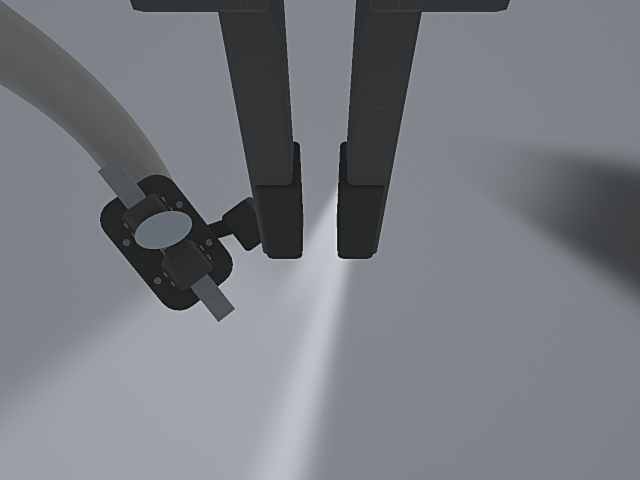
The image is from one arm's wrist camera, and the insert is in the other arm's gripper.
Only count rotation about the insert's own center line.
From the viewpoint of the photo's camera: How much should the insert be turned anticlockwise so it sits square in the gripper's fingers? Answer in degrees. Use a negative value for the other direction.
16
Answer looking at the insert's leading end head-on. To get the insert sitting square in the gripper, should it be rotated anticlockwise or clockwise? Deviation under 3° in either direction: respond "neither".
anticlockwise
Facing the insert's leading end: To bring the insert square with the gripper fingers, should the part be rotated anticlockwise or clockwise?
anticlockwise
